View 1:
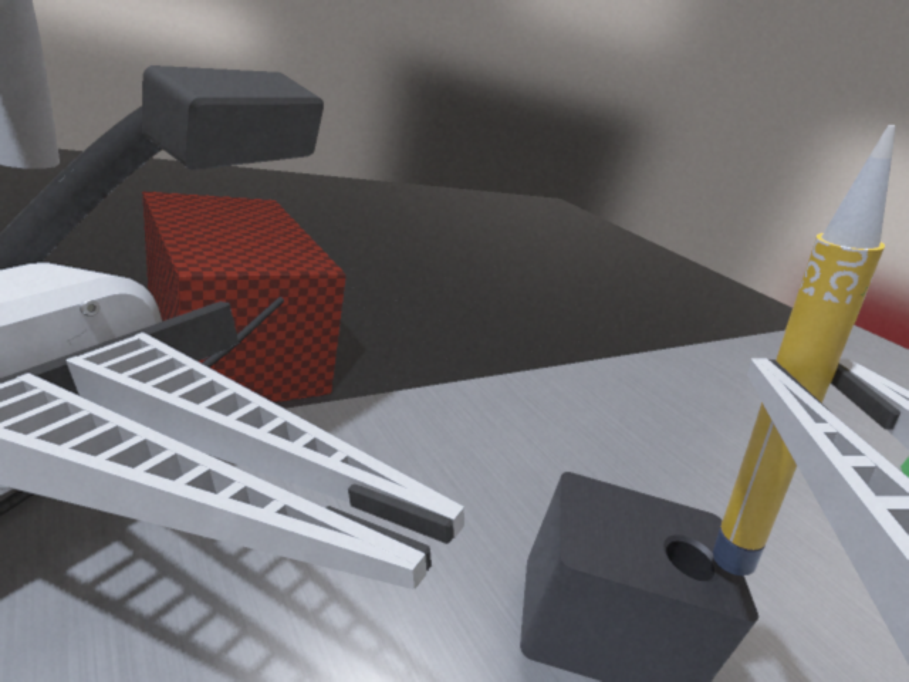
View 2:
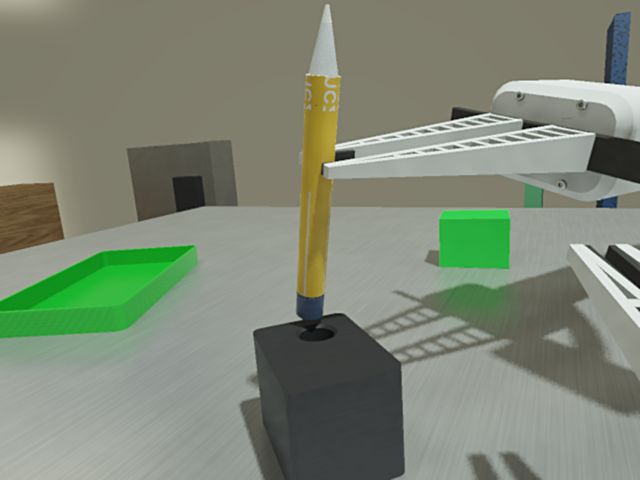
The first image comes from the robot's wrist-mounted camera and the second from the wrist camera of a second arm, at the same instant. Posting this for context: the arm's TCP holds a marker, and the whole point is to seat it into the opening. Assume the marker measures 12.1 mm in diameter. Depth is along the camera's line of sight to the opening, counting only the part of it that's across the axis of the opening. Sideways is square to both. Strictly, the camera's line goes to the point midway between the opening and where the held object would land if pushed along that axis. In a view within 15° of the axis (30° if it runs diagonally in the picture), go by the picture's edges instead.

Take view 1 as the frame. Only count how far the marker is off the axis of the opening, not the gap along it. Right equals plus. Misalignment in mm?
9.5 mm
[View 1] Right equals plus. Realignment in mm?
-9.5 mm
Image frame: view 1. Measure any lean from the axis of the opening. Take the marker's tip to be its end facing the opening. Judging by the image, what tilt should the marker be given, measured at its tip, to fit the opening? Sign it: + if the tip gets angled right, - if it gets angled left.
-9°
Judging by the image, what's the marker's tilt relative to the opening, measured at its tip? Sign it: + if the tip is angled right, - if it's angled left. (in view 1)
9°
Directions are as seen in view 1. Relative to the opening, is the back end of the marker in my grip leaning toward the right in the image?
No
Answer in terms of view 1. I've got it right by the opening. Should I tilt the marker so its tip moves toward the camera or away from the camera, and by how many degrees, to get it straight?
Tip toward the camera, 10°
